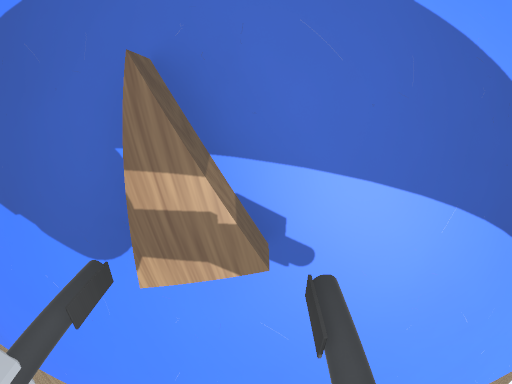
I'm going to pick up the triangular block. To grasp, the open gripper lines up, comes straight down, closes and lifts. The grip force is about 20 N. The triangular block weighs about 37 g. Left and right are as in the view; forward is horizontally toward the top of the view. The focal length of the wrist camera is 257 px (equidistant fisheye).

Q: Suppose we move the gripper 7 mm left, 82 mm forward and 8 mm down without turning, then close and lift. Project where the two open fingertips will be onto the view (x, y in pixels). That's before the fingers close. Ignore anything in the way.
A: (80, 95) and (296, 80)

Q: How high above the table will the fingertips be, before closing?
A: 11 mm

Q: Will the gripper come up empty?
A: No.

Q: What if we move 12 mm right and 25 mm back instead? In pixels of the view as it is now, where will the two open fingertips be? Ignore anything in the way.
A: (144, 313) and (325, 323)

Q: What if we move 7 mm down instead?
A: (117, 264) and (304, 275)

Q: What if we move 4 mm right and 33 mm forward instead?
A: (102, 208) and (325, 215)

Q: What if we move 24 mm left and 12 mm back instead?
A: (81, 284) and (250, 306)

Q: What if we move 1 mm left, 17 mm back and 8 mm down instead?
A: (124, 289) and (297, 302)
